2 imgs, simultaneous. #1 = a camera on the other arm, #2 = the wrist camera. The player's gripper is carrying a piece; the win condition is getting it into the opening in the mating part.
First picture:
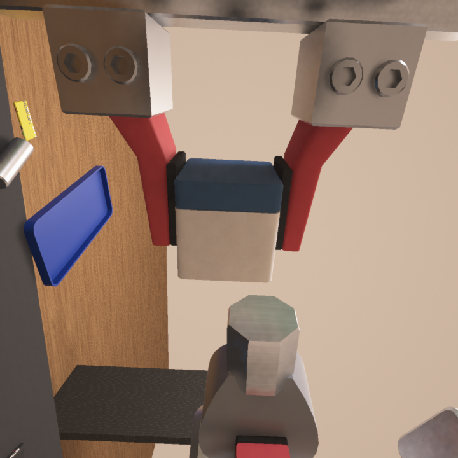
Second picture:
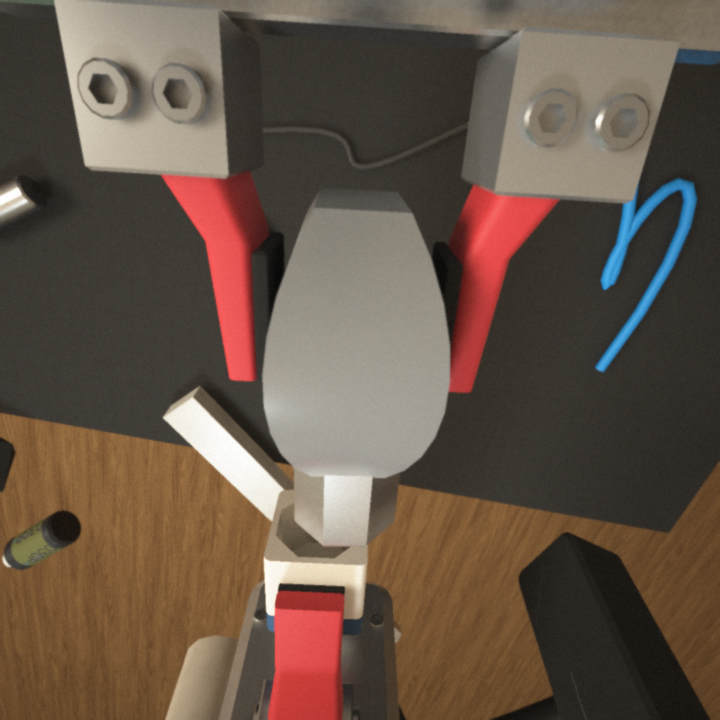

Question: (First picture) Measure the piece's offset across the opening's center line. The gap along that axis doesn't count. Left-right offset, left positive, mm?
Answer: -11 mm

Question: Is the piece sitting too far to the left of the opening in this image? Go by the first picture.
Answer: No

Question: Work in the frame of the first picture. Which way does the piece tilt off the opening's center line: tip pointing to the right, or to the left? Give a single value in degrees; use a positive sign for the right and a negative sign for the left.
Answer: -2

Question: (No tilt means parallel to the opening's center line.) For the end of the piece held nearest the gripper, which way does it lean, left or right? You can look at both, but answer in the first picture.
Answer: right

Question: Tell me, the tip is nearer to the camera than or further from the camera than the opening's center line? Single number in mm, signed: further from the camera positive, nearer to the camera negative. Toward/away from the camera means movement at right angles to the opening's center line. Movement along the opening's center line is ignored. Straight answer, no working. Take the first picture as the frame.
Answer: -5

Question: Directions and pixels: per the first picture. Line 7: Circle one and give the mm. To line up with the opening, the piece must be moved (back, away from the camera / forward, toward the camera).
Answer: Back, away from the camera, 5 mm

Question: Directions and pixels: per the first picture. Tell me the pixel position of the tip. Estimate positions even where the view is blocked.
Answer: (262, 316)

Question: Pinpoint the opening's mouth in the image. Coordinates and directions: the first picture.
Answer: (225, 256)

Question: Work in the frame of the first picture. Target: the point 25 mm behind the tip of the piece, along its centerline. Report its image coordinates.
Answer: (258, 377)

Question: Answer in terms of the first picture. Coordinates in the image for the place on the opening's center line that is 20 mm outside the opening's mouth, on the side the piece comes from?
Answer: (223, 313)

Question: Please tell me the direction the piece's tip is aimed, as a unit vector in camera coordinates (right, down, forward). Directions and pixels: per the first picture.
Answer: [0.00, -0.90, -0.43]

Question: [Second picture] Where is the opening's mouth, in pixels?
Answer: (319, 524)

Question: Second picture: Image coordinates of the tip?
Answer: (344, 509)

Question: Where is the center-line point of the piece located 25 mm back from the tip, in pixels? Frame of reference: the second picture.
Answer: (349, 407)

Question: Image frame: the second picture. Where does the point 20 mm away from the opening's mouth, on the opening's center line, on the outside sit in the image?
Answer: (321, 456)

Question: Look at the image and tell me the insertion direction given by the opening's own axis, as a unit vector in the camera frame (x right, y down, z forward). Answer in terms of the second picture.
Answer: [-0.06, 0.90, 0.44]

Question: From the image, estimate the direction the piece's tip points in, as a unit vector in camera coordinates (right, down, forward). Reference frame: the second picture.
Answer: [-0.06, 0.88, 0.47]

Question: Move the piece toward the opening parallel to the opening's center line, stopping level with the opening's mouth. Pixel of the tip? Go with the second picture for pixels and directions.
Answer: (341, 563)

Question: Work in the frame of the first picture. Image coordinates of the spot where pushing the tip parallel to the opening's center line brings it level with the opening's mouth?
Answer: (268, 269)

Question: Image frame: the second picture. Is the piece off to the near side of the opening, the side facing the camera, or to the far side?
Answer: near

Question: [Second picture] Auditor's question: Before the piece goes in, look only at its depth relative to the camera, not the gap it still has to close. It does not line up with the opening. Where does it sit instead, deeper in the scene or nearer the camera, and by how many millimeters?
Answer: Nearer the camera, 11 mm
